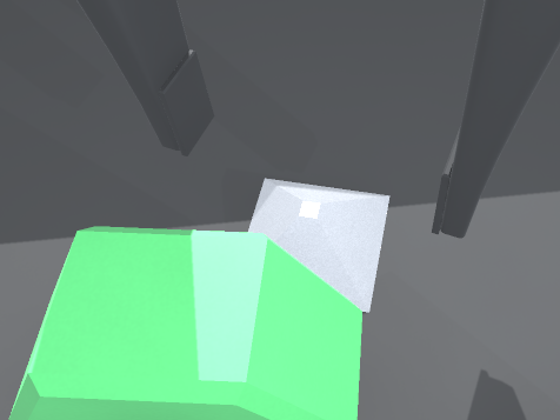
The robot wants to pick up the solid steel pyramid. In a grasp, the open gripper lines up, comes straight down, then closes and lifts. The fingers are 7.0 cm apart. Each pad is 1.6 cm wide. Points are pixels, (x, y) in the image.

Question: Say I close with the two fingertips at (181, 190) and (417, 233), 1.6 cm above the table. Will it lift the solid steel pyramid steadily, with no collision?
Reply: No.
